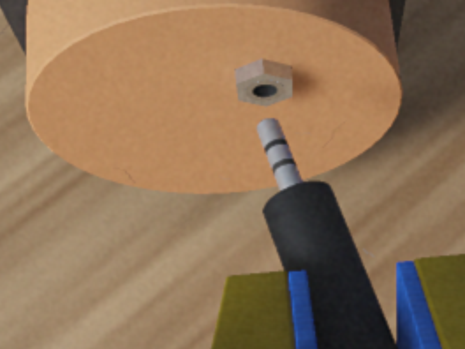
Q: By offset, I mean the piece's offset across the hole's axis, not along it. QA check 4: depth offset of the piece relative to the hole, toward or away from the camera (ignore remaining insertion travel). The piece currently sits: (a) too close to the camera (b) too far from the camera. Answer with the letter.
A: a
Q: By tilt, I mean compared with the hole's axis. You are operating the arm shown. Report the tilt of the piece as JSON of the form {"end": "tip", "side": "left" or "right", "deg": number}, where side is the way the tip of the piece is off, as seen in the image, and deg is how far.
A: {"end": "tip", "side": "left", "deg": 14}
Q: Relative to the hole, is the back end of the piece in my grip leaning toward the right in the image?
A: Yes
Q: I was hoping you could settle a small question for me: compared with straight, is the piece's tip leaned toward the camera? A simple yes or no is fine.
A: No
